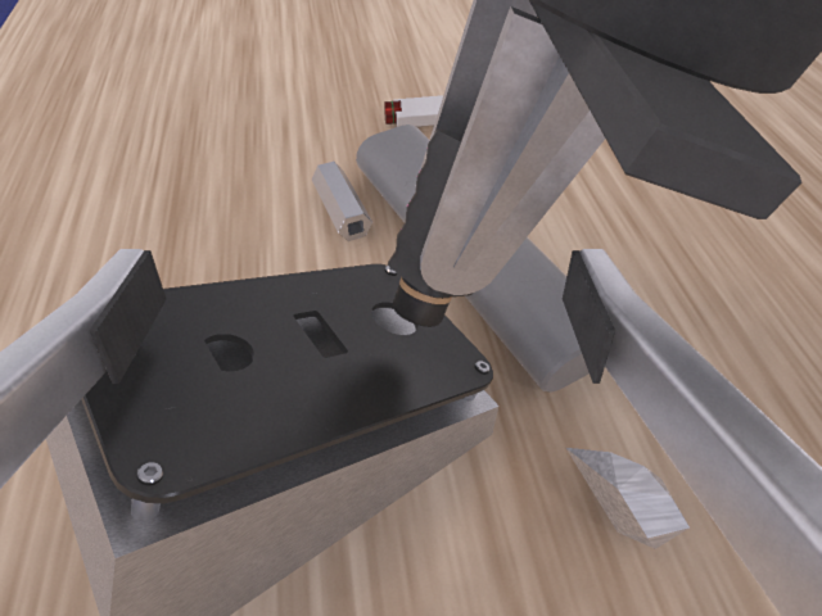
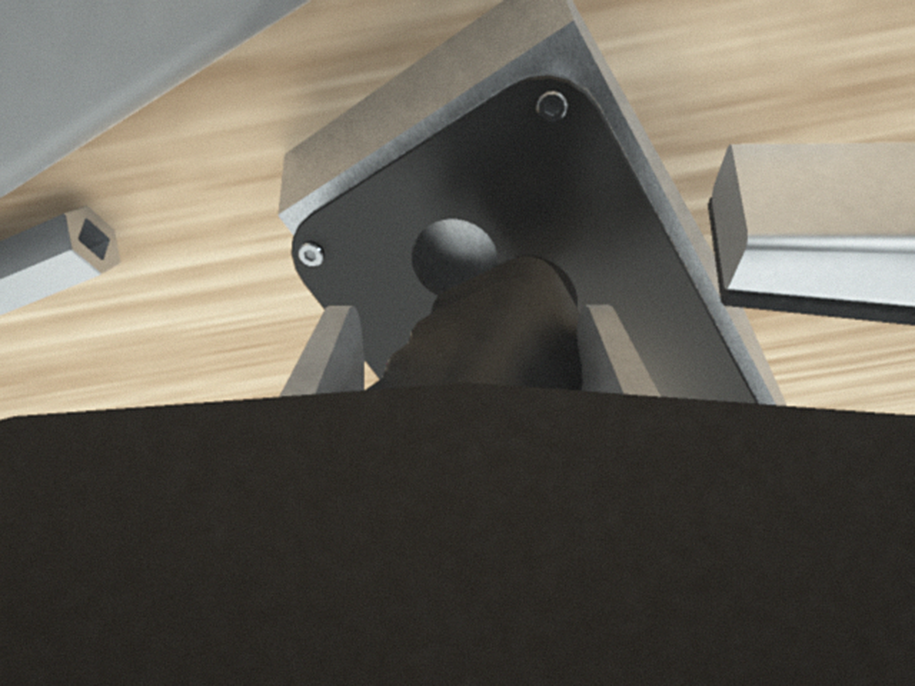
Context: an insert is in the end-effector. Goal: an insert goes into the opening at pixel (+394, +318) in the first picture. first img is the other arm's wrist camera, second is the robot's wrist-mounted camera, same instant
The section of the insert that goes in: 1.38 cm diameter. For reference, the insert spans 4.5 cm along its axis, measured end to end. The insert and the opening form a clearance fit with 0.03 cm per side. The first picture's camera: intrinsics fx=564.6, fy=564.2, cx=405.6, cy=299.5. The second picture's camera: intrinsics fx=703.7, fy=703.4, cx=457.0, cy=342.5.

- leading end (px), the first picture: (416, 313)
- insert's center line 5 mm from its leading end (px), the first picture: (423, 296)
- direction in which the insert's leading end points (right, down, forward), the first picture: [-0.31, 0.86, 0.40]
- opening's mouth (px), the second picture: (454, 261)
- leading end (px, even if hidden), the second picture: (531, 297)
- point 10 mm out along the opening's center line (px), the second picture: (444, 288)
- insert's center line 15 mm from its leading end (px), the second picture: (503, 349)
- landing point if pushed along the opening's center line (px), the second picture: (536, 260)
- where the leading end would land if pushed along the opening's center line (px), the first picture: (400, 349)
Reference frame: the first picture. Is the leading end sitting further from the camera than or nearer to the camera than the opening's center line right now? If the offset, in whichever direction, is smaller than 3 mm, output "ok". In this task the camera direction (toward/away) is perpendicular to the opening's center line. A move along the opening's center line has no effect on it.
nearer
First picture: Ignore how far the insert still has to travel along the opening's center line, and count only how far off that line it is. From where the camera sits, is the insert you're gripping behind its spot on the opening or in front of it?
In front
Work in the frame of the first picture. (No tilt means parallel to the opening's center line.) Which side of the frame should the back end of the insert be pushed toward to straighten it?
Right
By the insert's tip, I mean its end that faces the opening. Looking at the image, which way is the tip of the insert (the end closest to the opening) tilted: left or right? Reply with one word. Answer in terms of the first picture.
right
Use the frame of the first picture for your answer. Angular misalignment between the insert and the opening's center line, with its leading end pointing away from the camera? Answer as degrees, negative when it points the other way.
-9
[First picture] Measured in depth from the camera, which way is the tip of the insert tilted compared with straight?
Toward the camera
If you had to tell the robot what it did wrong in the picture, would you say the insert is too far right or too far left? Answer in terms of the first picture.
I'd say it's too far right.
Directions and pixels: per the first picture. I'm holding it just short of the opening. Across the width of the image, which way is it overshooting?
To the right.
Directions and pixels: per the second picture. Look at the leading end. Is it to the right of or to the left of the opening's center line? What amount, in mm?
13 mm right
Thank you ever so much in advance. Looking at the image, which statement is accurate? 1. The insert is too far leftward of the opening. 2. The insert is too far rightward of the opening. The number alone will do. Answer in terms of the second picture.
2
